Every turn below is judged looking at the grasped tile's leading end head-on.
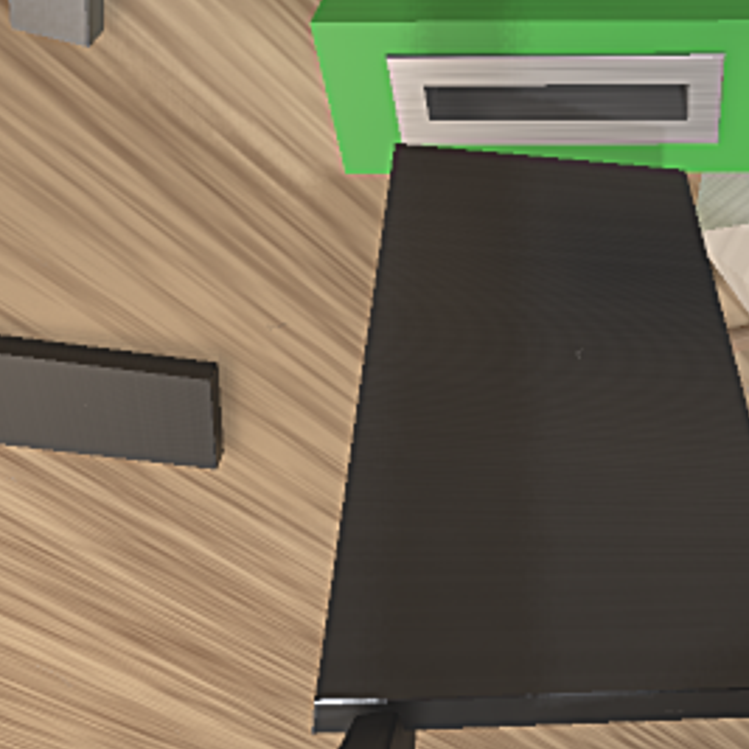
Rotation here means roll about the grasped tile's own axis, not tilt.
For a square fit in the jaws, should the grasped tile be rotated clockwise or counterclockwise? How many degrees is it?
clockwise, 13°
